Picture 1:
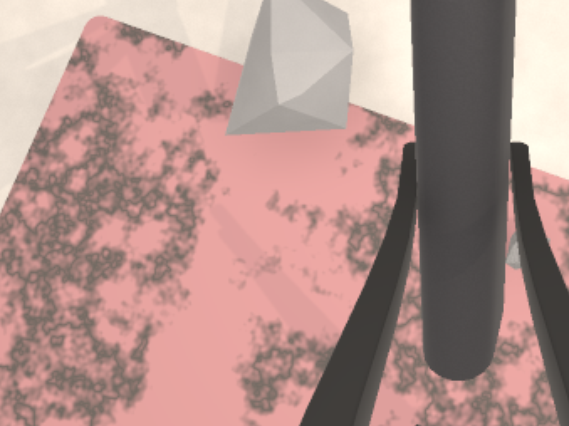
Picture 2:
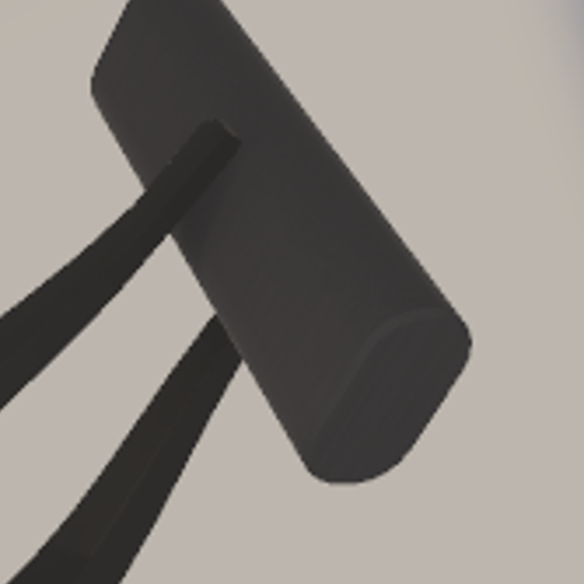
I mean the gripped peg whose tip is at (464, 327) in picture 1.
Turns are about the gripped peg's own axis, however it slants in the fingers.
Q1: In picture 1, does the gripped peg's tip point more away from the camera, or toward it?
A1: away

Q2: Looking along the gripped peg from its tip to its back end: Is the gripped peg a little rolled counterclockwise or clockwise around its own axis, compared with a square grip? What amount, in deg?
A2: counterclockwise, 13 deg
